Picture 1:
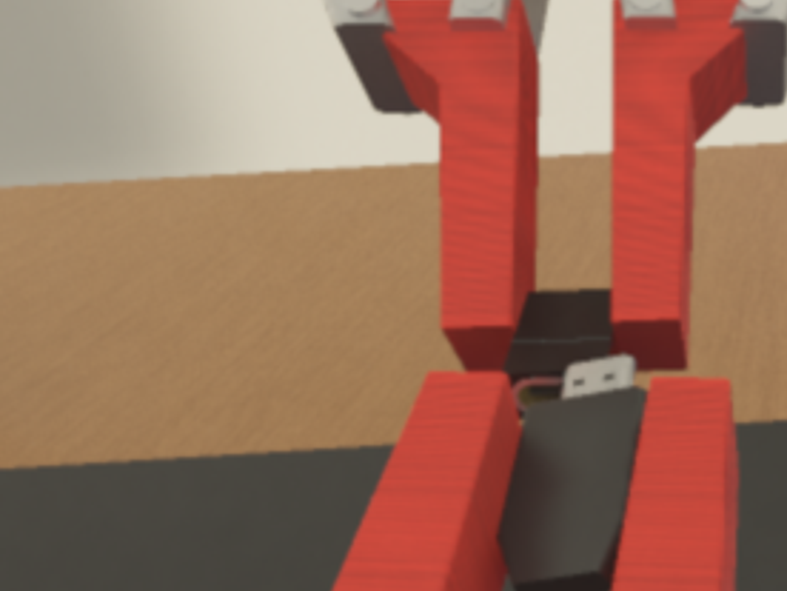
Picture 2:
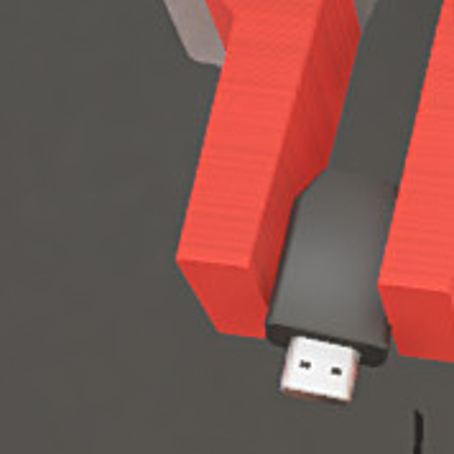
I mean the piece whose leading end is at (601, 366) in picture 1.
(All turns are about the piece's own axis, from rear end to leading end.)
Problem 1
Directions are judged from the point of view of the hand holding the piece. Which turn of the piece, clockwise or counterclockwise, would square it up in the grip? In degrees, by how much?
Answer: 14 degrees clockwise
